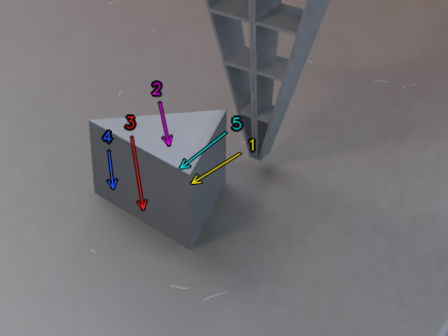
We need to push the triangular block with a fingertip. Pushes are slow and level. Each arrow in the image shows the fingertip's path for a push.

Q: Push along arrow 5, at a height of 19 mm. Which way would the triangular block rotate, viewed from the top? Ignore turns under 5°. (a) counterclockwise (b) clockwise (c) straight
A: b
